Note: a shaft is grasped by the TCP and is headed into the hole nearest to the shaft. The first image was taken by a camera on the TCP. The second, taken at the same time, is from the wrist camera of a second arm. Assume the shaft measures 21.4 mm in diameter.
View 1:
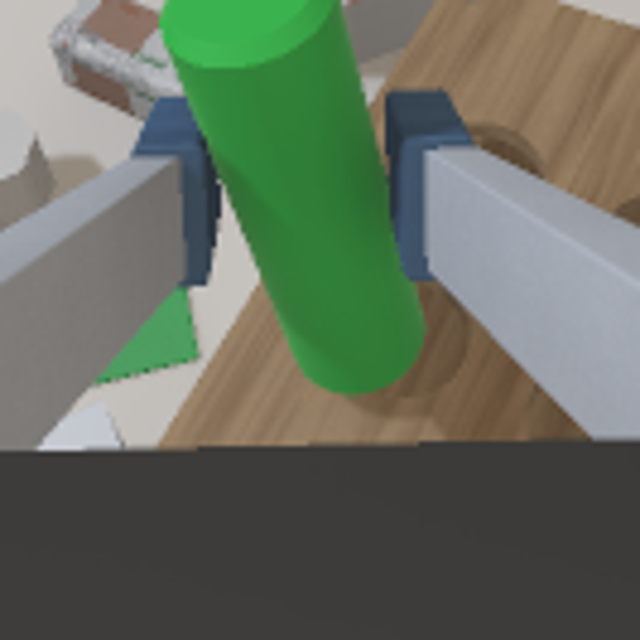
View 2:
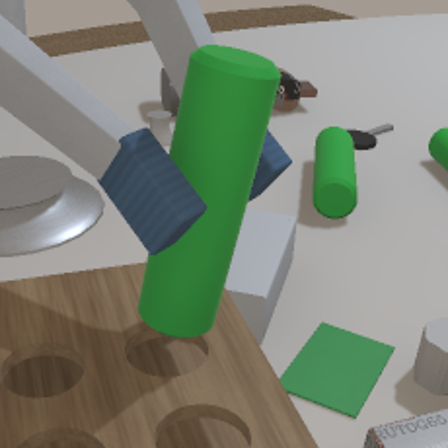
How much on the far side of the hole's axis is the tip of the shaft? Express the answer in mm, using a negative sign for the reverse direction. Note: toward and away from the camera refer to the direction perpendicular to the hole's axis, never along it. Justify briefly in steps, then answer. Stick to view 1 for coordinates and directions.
View 1: bottom at (359, 338), hole at (400, 330)
View 2: bottom at (174, 318), hole at (166, 349)
Let g be the gap along the axis, d the offset away from view 1's camera, and s the offset to the right in view 1
s ≈ -6.6 mm
In view 1 it looks -1.3 mm out along the axis: 0.44 g + 0.9 d + 0.04 s = -1.3
In view 2 it looks 8.4 mm out along the axis: 0.78 g - 0.46 d - 0.43 s = 8.4
Solving: g = 5.0 mm, d = -3.6 mm
=> -3.6
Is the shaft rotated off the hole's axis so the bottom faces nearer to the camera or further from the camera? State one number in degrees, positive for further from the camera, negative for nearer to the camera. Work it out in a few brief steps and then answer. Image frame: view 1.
Bottom at (359, 338)
50 mm back along its center line: (288, 127)
If it were straight, that would be at (346, 157)
The difference has a component of 35.6 px further from the camera
At about 6.5 px/mm, that's 35.6 / 6.5 = 5.5 mm
Its upper end leans asin(5.5 / 50) = 6° that way, so its bottom points nearer to the camera
=> -6
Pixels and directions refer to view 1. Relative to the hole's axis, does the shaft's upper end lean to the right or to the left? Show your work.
Bottom at (359, 338)
50 mm back along its center line: (288, 127)
If it were straight, that would be at (346, 157)
The difference has a component of 59.0 px to the left
At about 7.83 px/mm, that's 59.0 / 7.83 = 7.5 mm
Its upper end leans asin(7.5 / 50) = 9° that way, so its bottom points to the right
=> Left
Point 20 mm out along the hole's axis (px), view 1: (399, 269)
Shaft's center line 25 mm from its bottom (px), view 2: (193, 240)
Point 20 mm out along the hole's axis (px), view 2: (166, 288)
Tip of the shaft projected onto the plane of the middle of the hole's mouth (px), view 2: (174, 333)
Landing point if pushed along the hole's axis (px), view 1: (360, 352)
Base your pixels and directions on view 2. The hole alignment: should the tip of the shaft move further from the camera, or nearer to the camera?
Nearer
